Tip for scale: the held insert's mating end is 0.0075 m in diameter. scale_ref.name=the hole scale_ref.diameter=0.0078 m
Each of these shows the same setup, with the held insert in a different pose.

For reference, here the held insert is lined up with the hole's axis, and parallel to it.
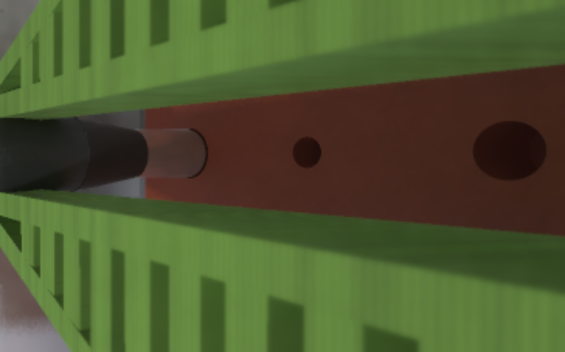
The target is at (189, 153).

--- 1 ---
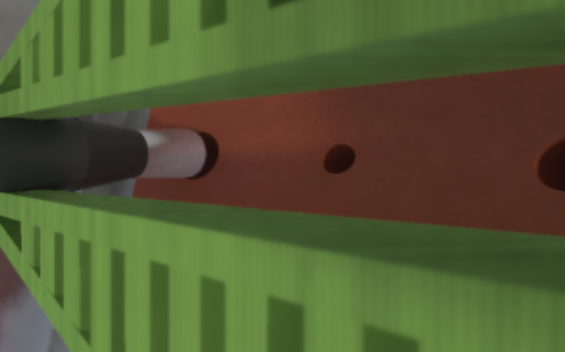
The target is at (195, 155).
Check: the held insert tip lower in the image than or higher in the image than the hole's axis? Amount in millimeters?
0 mm
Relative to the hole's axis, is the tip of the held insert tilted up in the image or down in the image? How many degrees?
16 deg up

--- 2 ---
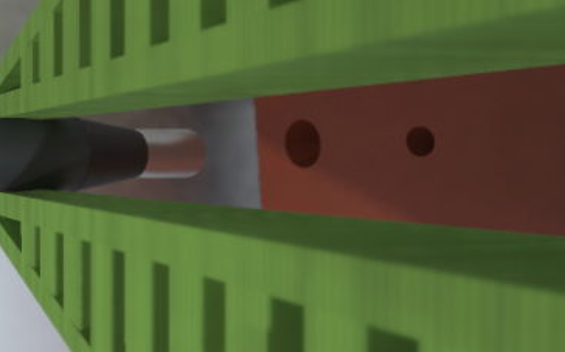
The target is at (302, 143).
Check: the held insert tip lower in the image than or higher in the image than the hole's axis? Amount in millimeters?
0 mm
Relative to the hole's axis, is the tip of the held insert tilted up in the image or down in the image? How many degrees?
4 deg down

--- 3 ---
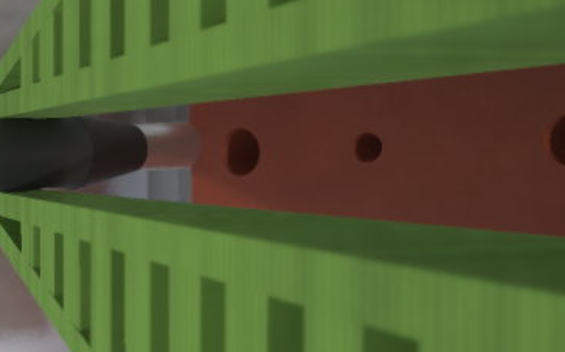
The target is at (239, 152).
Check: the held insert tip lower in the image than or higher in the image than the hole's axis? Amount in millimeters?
1 mm higher
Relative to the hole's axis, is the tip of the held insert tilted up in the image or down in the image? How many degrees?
2 deg up

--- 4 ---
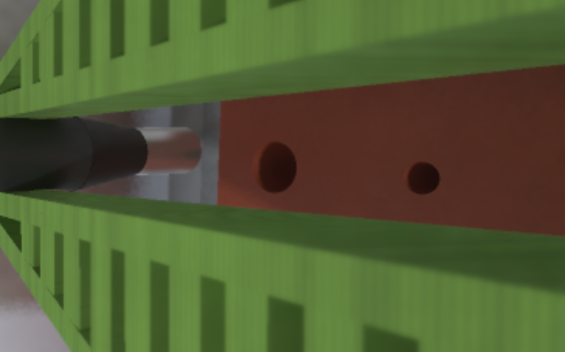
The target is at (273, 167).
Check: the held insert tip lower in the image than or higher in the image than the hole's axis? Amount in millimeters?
3 mm higher
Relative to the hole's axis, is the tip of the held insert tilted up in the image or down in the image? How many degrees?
1 deg up

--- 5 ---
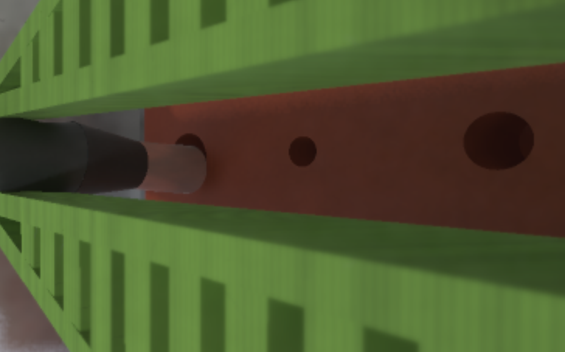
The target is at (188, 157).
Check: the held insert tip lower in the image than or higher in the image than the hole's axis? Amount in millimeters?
2 mm lower
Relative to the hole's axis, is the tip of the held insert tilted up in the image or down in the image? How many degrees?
4 deg down

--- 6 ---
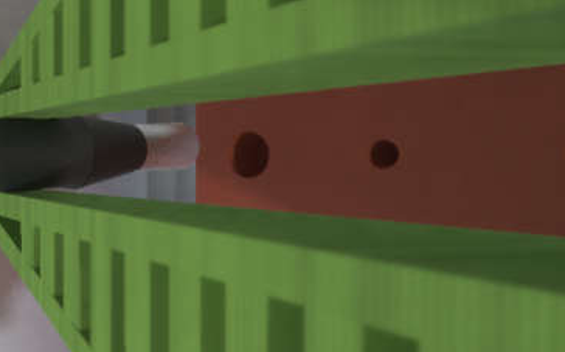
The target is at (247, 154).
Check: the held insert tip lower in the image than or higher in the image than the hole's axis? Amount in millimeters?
2 mm higher
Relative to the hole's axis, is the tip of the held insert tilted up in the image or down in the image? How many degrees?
3 deg up
